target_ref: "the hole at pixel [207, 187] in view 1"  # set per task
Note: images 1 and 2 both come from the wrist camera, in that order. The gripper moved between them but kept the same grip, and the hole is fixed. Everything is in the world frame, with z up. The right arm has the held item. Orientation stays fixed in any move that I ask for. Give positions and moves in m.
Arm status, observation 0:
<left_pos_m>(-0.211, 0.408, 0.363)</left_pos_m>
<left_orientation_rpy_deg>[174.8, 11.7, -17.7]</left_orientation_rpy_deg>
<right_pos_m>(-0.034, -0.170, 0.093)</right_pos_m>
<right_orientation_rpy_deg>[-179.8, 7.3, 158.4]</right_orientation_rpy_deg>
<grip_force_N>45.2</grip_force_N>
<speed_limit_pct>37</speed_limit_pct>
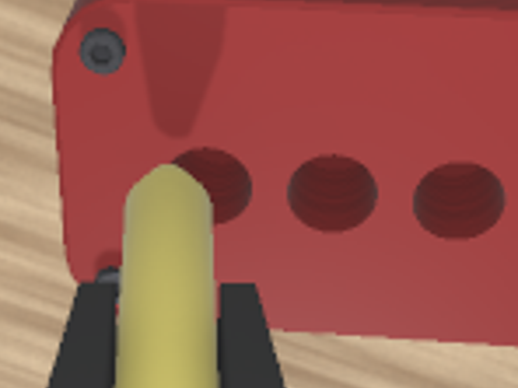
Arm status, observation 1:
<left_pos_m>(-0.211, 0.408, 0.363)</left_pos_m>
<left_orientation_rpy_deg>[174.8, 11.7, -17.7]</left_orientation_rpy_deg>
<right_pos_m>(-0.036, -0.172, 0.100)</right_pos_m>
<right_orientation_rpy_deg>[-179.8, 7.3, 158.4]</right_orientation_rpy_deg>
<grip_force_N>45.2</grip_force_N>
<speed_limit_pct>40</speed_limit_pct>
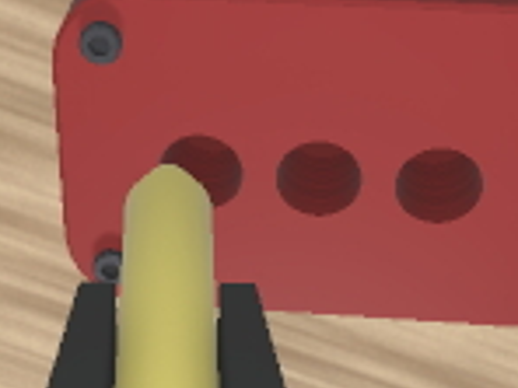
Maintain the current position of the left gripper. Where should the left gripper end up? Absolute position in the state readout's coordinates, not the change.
(-0.211, 0.408, 0.363)
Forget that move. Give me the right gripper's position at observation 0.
(-0.034, -0.170, 0.093)
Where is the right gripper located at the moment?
(-0.036, -0.172, 0.100)
